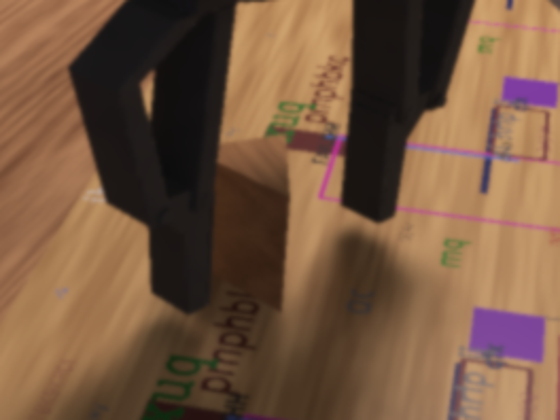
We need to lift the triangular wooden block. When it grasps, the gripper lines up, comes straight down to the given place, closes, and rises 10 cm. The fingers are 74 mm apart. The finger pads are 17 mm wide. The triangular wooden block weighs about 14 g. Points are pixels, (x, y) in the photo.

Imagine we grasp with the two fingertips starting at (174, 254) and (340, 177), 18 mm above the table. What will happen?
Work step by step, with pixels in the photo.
Way in: clear.
The fingers overlap it by 21 mm from their tips.
Width at the pads: 29 mm
Once gripped, the pads press on it head-on.
Weight: about 14 g
Center of mass: (251, 215), 4 mm horizontally from the middle of where it's gripped
The pads can hold that.
Answer: It's held firmly, and lifts cleanly.
